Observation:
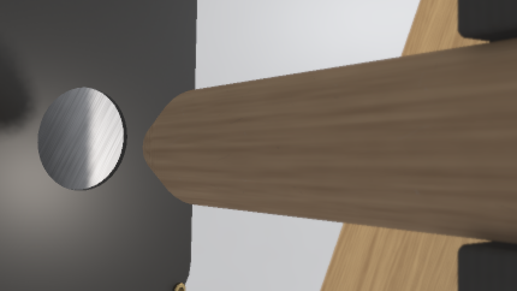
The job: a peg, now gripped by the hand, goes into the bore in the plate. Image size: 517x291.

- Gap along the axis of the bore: 41 mm
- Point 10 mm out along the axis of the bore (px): (103, 142)
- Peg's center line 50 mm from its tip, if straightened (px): (337, 177)
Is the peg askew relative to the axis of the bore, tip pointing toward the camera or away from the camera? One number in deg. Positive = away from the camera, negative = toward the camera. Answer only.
9
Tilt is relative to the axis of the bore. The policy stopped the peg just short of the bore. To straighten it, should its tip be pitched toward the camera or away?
Its tip should be pitched toward the camera.
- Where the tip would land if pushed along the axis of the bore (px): (79, 132)
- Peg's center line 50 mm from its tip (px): (312, 145)
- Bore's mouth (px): (84, 139)
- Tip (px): (166, 147)
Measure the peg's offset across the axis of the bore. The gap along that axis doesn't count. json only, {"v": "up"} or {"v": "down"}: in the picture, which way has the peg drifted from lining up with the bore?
{"v": "up"}
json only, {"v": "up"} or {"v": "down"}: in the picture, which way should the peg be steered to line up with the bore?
{"v": "down"}
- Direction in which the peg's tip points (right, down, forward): [-0.50, 0.00, 0.86]
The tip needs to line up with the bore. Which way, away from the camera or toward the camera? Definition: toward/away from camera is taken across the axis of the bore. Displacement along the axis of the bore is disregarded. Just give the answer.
Away
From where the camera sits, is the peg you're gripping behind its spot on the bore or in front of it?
In front
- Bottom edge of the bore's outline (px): (75, 190)
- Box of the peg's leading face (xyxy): [142, 120, 190, 175]
